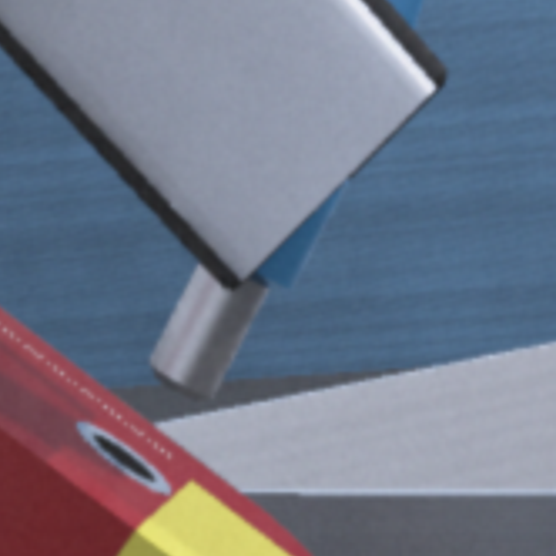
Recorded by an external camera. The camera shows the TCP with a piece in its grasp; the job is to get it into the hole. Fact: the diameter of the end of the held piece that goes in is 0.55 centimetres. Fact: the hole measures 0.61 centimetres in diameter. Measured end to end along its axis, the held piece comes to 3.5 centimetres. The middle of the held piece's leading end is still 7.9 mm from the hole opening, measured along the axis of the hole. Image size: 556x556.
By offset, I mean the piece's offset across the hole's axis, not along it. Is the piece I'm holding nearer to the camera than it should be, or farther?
It's nearer than it should be.
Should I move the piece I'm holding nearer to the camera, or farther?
I should move it farther.
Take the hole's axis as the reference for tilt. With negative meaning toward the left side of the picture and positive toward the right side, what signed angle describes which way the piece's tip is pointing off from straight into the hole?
+8°
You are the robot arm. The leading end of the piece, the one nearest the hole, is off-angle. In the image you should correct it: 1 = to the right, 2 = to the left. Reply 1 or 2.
2
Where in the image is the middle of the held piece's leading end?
[176, 388]
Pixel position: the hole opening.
[124, 458]
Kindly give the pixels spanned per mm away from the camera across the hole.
2.4
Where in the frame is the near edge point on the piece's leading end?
[174, 391]
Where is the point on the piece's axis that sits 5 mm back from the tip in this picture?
[206, 330]
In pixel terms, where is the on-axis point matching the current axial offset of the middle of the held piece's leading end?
[180, 377]
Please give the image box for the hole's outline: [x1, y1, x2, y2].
[92, 434, 155, 482]
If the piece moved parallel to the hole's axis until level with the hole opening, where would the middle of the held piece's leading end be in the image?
[118, 471]
